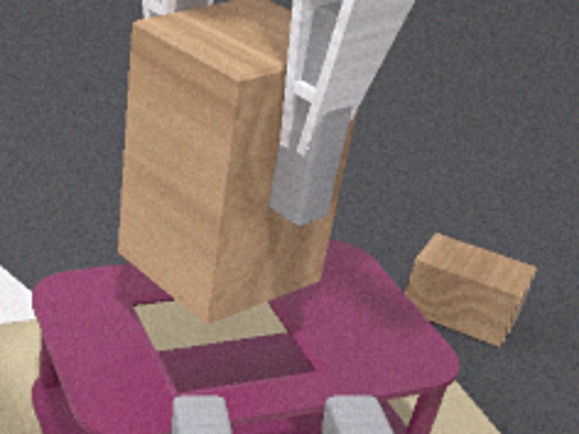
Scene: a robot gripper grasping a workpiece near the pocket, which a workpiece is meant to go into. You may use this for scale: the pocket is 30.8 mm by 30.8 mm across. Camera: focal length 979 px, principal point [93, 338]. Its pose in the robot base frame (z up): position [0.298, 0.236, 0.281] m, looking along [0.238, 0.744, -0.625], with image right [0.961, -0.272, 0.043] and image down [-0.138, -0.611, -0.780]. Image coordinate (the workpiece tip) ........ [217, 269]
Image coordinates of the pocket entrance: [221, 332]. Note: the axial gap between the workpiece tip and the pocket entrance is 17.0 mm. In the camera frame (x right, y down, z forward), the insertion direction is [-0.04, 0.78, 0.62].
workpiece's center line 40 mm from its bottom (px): [242, 82]
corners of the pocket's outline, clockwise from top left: [132, 300], [259, 283], [318, 367], [178, 389]
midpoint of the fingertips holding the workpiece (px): [227, 163]
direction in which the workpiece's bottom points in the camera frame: [-0.04, 0.79, 0.61]
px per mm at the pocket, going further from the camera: 2.8
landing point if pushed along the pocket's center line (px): [207, 334]
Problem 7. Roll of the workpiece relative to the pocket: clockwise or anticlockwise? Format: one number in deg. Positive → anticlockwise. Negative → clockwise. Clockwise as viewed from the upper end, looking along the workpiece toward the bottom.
18
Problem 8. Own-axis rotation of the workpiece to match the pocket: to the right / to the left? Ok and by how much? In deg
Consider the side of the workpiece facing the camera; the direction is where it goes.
left, 18°
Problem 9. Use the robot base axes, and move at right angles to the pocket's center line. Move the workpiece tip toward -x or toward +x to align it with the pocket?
+x
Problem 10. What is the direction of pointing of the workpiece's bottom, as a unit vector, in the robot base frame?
[0.00, -0.02, -1.00]
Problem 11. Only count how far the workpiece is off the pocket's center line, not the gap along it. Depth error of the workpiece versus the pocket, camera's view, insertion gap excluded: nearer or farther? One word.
nearer
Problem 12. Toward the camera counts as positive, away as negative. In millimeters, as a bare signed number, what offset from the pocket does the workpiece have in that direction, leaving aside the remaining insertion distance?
1.4
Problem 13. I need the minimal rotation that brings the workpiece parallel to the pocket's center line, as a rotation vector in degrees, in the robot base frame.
[1, 0, 0]
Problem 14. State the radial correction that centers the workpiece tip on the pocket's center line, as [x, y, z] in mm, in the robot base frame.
[3.2, -0.1, 0.0]
